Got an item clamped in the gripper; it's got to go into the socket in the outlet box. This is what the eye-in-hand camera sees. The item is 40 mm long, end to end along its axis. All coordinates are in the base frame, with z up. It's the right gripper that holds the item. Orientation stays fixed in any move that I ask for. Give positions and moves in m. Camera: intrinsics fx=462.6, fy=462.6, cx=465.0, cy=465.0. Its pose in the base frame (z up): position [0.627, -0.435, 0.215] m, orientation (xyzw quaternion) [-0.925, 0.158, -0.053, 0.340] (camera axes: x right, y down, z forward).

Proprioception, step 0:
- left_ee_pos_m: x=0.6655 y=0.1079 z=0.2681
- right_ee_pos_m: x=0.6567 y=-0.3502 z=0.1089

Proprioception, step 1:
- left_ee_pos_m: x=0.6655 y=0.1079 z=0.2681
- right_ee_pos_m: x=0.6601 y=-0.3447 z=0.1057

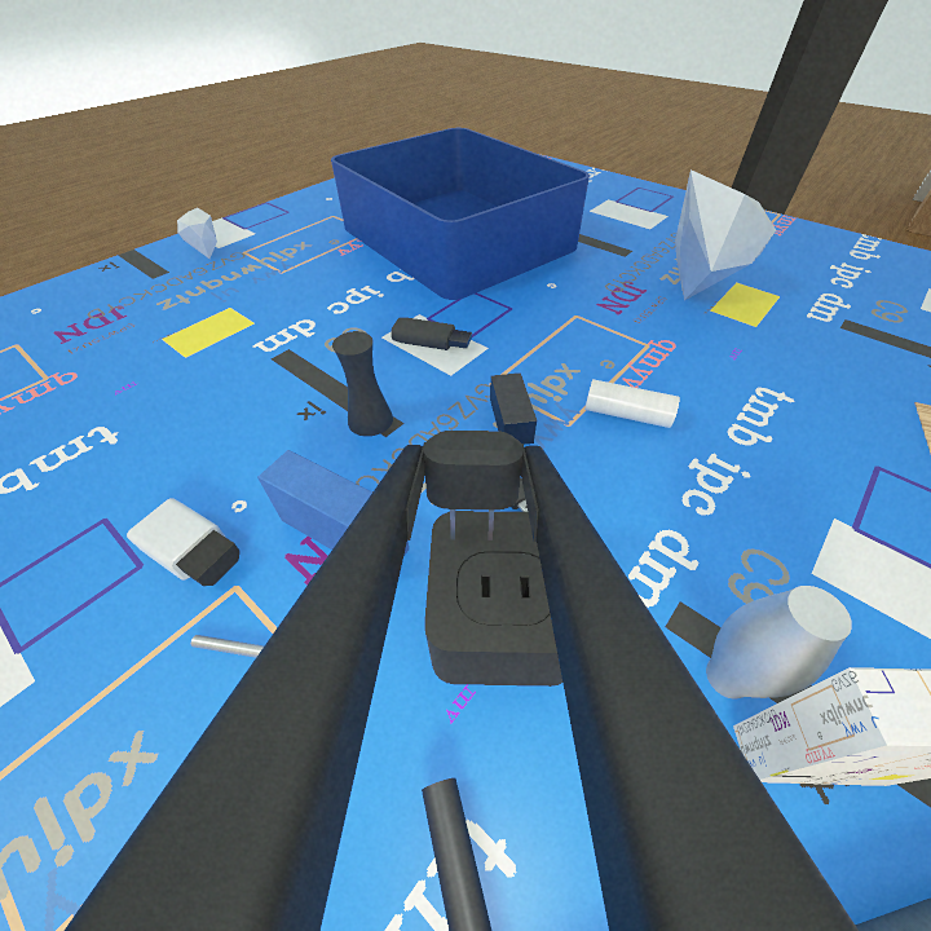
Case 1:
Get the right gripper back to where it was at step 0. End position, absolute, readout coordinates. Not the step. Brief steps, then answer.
Now at x=0.6601 y=-0.3447 z=0.1057
Move by x=-0.0034 y=-0.0055 z=0.0032
x: 0.6601 - 0.0034 = 0.6567
y: -0.3447 - 0.0055 = -0.3502
z: 0.1057 + 0.0032 = 0.1089
Answer: x=0.6567 y=-0.3502 z=0.1089
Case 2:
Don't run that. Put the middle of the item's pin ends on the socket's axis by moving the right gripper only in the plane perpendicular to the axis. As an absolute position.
x=0.6643 y=-0.3656 z=0.1057
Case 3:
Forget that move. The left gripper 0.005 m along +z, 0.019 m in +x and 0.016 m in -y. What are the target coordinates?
x=0.6845 y=0.0919 z=0.2731
